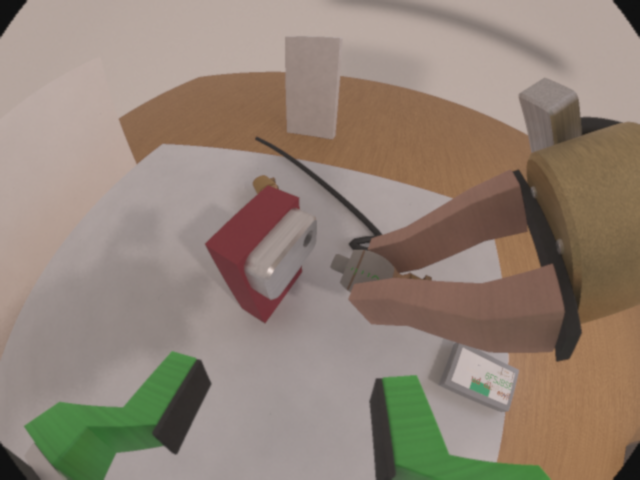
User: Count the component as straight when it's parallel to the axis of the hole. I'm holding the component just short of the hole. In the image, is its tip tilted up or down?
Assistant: Down
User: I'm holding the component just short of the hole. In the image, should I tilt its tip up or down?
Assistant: Up
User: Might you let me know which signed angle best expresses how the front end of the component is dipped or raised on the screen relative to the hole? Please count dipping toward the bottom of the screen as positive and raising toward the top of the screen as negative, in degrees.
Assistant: +2°
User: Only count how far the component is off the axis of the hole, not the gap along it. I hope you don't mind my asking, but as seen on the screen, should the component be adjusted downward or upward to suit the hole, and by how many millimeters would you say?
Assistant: Upward, 4.8 mm
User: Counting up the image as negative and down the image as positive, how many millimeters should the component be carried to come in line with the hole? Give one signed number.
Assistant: -4.8 mm
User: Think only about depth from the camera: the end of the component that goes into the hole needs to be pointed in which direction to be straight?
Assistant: Away from the camera
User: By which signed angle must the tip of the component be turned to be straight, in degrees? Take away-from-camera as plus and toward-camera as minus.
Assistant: +7°
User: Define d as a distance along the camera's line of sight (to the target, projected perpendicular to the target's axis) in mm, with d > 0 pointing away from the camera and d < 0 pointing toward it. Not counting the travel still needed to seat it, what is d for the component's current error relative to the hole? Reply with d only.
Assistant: 8.6
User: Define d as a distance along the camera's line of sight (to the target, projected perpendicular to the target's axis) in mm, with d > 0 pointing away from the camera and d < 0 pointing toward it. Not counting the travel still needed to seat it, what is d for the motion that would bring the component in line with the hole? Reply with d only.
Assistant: -8.6
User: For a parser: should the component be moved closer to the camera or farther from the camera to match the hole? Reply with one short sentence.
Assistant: It should be moved closer to the camera.
